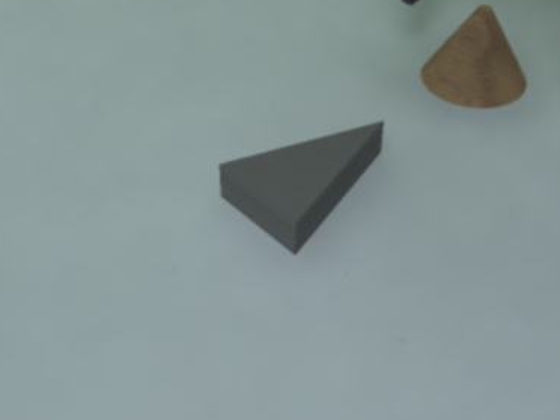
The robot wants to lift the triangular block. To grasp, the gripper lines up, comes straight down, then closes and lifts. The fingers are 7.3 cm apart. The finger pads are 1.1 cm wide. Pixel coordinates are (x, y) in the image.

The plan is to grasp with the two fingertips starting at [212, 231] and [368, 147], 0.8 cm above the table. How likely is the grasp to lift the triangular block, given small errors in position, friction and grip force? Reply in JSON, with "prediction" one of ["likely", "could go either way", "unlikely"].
{"prediction": "unlikely"}
